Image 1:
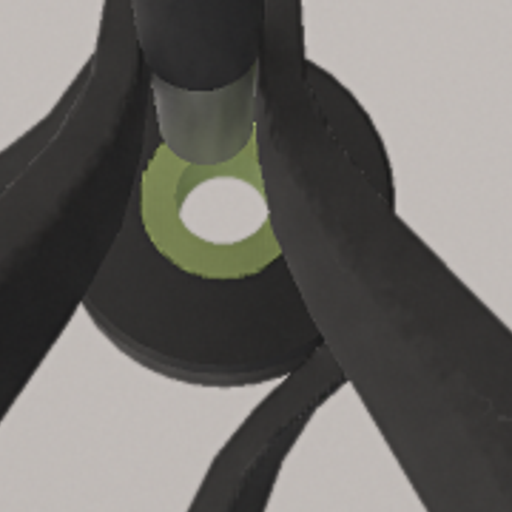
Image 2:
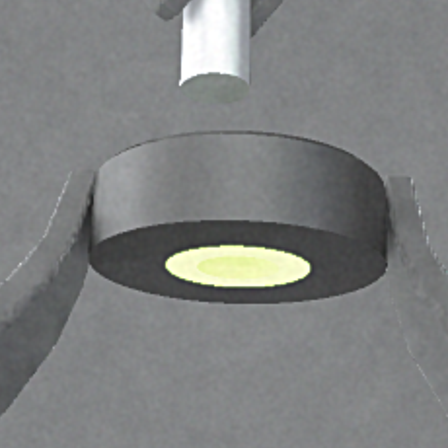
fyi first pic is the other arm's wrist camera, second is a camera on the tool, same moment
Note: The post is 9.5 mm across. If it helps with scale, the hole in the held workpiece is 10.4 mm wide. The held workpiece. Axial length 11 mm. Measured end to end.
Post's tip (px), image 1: (206, 119)
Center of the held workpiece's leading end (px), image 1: (223, 195)
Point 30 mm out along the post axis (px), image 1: (212, 204)
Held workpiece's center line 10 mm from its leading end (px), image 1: (224, 218)
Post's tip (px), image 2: (215, 88)
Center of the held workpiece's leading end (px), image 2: (240, 186)
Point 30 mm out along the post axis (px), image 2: (210, 301)
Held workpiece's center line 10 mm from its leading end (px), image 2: (238, 260)
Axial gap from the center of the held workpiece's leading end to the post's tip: 14.8 mm
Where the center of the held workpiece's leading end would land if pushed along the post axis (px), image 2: (241, 86)
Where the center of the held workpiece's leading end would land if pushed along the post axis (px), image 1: (221, 152)

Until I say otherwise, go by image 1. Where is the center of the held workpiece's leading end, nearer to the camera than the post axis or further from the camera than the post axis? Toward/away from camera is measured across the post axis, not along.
Nearer

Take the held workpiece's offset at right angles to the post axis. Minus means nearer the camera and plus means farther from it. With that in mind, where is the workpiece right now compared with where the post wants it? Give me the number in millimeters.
-3.5 mm

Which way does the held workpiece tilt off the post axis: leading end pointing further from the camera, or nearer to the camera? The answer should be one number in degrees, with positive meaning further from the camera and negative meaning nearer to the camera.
-1.4

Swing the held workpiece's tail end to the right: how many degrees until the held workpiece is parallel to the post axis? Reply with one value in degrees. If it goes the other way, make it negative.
0.1

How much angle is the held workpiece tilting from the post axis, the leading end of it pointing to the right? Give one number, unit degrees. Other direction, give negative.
0.1
